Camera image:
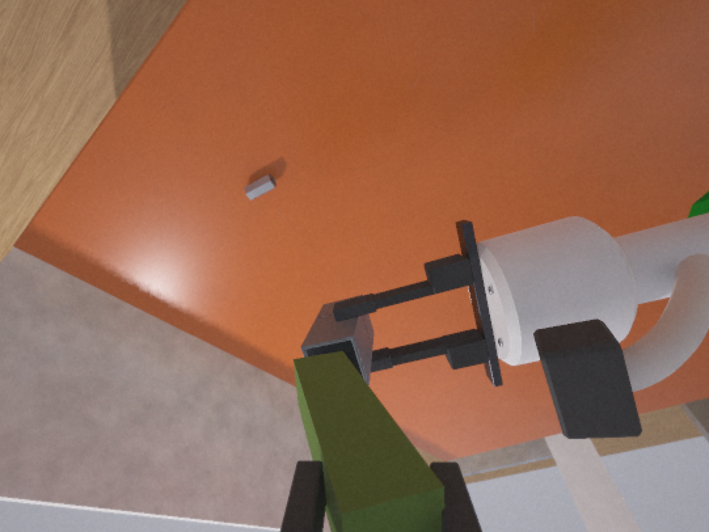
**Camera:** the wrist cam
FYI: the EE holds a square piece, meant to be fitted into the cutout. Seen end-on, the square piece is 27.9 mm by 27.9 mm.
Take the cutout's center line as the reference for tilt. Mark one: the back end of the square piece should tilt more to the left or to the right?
left
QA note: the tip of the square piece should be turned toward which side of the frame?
Right
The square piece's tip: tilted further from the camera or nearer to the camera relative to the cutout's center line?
Further
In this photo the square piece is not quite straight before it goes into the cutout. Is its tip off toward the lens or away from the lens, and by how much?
Away from the lens, 14°
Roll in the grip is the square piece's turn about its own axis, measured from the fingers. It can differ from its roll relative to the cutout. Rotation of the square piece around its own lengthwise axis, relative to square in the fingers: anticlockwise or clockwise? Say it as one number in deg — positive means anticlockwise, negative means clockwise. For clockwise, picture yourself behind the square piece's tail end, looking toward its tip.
1
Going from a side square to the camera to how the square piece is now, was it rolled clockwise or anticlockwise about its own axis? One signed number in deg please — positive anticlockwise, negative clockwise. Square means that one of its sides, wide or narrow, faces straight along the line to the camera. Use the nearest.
-17
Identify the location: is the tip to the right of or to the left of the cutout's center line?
Left
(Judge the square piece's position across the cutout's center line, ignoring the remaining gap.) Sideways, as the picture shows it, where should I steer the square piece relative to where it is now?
Further right
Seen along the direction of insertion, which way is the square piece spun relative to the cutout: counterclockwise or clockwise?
It's spun clockwise.
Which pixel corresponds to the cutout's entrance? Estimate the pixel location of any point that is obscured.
(334, 366)
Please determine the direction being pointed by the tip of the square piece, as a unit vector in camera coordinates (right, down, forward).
[-0.22, -0.19, 0.96]
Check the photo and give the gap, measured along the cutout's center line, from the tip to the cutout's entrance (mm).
14 mm
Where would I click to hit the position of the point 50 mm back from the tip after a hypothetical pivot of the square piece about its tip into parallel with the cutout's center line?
(298, 443)
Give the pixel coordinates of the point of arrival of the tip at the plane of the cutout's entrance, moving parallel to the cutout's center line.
(325, 365)
